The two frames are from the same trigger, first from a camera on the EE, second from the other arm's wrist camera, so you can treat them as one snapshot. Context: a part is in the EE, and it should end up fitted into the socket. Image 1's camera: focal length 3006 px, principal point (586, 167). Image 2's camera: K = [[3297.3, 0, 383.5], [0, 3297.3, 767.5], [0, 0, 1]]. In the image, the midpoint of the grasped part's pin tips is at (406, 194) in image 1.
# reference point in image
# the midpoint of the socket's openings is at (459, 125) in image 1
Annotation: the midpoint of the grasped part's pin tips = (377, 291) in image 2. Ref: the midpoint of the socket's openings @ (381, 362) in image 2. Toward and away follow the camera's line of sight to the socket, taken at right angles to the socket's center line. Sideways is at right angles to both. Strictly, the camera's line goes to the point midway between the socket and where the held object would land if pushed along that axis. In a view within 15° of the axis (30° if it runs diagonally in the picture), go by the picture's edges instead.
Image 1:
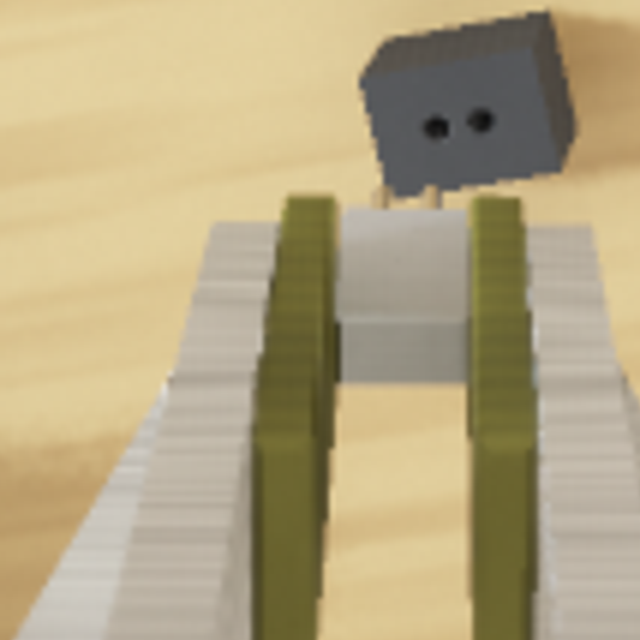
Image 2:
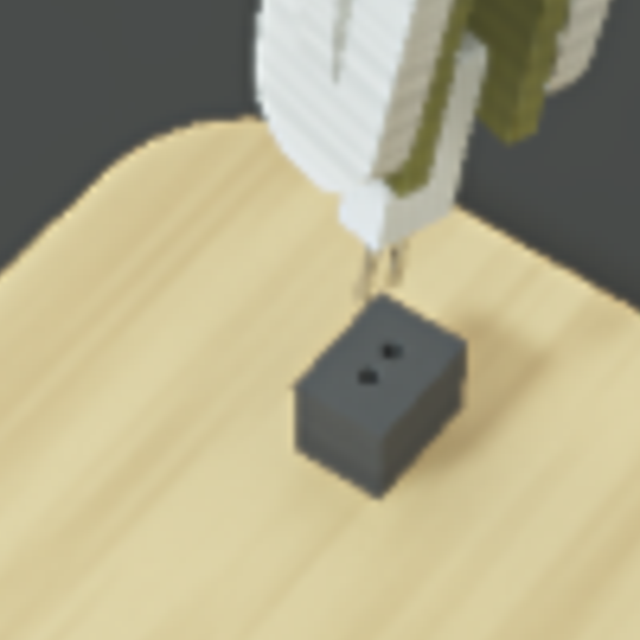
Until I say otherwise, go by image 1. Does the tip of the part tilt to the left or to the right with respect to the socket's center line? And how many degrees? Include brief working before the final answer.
Tip at (406, 194)
20 mm back along its center line: (401, 350)
If it were straight, that would be at (325, 345)
The difference has a component of 69.8 px to the right
At about 22.27 px/mm, that's 69.8 / 22.27 = 3.1 mm
Its rear end leans asin(3.1 / 20) = 9° that way, so its tip points to the left
=> 9° left
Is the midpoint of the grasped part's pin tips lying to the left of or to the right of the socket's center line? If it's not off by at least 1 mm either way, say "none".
none
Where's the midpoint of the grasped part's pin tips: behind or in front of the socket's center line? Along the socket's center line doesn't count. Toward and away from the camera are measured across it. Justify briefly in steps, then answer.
Image 1: tip at (406, 194), socket at (459, 125)
Image 2: tip at (377, 291), socket at (381, 362)
Let g be the gap along the axis, d the offset away from image 1's camera, and s the offset to the right in image 1
s ≈ -0.7 mm
In image 1 it looks 4.4 mm out along the axis: 0.36 g + 0.93 d + 0.01 s = 4.4
In image 2 it looks 4.4 mm out along the axis: 0.6 g - 0.77 d + 0.22 s = 4.4
Solving: g = 9.1 mm, d = 1.2 mm
=> Behind
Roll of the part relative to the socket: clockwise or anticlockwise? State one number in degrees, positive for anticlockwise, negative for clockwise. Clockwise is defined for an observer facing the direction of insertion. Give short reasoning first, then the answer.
Across its tip, its midline runs from (372, 194) to (440, 194)
Matched to the socket, that would run from (373, 202) to (439, 187)
So it's rolled about 14° clockwise
=> -14
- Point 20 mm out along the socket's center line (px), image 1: (389, 258)
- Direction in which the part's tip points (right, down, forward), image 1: [-0.04, -0.34, 0.94]
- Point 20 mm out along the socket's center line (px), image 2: (387, 162)
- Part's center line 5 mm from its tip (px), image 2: (389, 235)
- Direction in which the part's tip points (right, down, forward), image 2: [-0.16, 0.58, 0.80]
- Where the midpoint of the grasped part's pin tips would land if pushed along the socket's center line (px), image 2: (374, 378)
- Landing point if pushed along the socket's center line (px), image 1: (437, 137)
